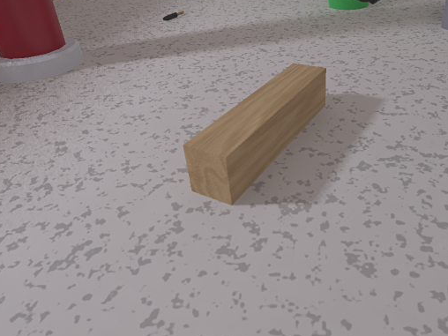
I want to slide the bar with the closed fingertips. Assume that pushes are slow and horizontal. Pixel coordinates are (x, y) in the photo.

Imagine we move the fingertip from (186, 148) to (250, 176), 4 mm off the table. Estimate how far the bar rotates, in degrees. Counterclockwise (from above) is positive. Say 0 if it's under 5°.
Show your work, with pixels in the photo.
In the photo, it goes mostly right.
The center of mass is at (268, 121). Projected to the push's height, it's at (269, 136).
The push's line passes below the center of mass.
Pushing right, below the center of mass, turns it counterclockwise.
Answer: 36
